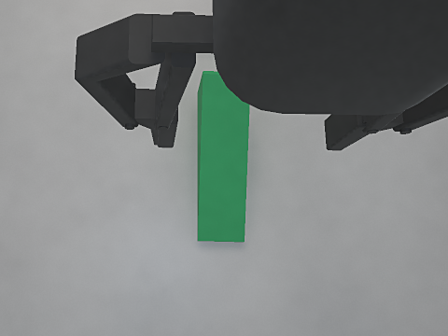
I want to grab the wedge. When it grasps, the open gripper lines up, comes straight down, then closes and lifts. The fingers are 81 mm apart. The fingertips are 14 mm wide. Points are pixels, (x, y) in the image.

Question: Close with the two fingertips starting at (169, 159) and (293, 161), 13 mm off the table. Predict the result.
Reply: It's held firmly, and lifts cleanly.
